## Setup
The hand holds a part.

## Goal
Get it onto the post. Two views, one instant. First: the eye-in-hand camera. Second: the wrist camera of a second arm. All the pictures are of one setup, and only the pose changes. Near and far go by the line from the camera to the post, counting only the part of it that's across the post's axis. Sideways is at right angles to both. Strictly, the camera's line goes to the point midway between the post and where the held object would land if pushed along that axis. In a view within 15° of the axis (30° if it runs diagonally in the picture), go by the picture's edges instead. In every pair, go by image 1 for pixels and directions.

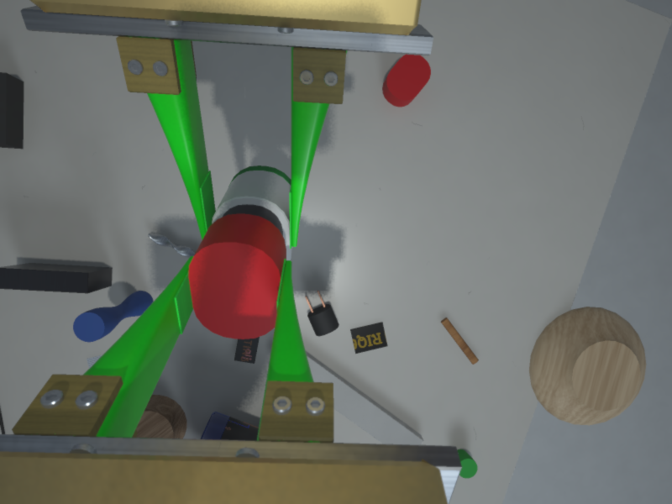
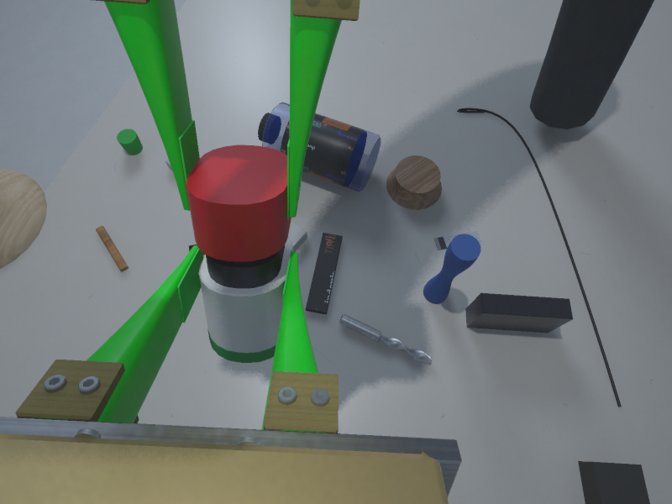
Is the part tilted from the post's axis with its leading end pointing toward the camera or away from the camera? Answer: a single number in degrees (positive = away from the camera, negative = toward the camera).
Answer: 0.0
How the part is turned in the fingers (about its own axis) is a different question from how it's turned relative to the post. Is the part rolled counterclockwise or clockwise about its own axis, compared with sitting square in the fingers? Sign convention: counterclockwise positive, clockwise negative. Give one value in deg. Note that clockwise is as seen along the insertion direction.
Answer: 0.0
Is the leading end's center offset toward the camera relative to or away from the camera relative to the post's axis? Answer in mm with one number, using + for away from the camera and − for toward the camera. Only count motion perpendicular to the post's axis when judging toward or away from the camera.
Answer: 0
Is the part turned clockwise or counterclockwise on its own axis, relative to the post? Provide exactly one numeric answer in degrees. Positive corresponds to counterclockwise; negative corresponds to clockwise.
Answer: 0.0
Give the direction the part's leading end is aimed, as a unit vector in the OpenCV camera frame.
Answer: [-0.01, -0.51, 0.86]
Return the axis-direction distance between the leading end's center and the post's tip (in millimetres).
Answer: 5 mm

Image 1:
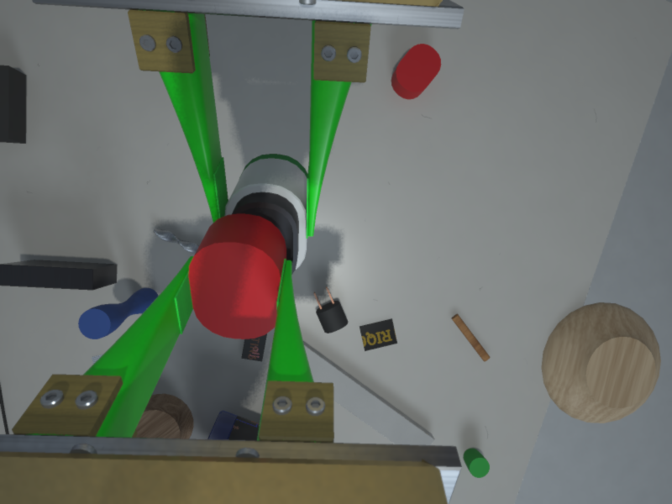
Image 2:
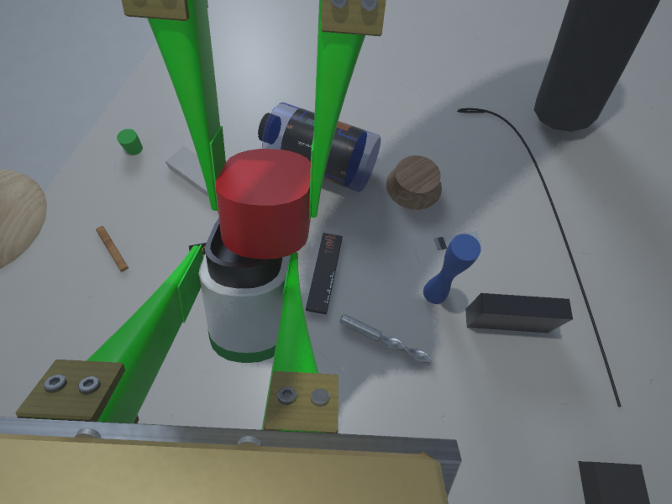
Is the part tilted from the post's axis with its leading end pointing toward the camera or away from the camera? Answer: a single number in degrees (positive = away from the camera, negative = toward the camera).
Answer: 0.0
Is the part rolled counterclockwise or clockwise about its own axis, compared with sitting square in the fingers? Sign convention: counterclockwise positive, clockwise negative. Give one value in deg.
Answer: -0.3
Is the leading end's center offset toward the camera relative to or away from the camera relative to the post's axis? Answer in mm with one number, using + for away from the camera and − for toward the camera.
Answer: 10
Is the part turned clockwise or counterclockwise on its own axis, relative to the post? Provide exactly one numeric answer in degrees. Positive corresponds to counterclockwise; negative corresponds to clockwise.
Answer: -0.6
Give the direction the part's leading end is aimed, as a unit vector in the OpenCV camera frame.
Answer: [-0.01, -0.51, 0.86]
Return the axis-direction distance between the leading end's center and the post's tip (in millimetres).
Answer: 0 mm
